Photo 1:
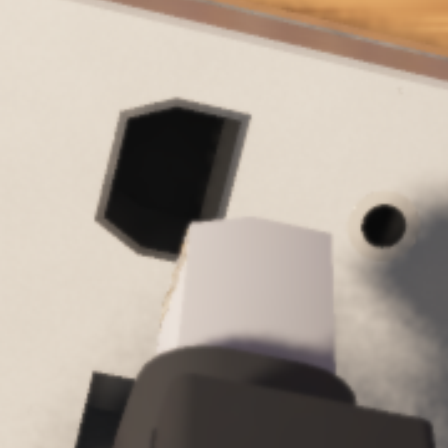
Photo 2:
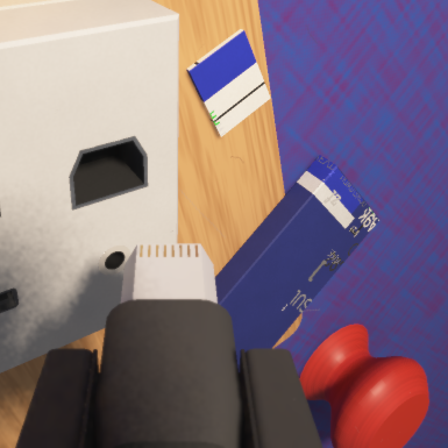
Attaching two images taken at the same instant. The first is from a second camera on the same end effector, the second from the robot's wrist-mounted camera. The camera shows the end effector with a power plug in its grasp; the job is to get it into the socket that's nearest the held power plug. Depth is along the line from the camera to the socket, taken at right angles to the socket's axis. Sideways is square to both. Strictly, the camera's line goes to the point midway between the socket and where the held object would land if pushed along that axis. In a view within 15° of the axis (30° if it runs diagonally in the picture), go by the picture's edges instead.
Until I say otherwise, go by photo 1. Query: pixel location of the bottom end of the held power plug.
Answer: [240, 277]
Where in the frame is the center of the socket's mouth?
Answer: [169, 179]
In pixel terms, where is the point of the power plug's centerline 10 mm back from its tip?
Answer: [236, 361]
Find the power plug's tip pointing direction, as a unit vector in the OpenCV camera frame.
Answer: [0.03, -0.62, 0.78]
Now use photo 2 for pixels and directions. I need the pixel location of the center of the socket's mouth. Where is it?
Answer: [109, 171]
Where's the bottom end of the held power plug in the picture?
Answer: [169, 268]
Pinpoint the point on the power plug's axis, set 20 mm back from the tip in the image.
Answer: [169, 352]
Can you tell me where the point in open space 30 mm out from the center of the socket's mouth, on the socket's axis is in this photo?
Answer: [170, 243]
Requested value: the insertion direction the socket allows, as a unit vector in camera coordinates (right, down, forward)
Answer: [-0.49, -0.37, 0.79]
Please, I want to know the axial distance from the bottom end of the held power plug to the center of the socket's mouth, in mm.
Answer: 29.8 mm
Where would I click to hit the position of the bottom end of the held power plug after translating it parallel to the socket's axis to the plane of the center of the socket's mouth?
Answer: [110, 193]
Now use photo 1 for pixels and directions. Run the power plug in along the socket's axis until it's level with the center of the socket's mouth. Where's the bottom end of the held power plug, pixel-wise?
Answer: [220, 192]
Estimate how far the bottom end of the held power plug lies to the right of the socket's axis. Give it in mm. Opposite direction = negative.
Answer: 5.9
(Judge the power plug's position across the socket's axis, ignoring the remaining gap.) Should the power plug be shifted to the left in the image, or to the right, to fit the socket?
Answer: It should be shifted to the left.
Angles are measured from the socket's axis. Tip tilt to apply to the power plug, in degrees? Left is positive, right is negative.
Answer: +11°
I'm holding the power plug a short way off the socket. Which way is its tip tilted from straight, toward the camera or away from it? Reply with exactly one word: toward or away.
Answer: toward
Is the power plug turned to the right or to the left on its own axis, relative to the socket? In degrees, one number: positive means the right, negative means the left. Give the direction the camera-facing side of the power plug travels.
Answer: 0
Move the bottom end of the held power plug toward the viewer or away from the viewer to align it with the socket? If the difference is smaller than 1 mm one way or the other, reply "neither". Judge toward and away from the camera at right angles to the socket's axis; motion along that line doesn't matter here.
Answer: Toward
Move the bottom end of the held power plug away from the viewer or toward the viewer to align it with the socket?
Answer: Toward
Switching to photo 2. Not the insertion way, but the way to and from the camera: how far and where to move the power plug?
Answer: 5.6 mm closer to the camera
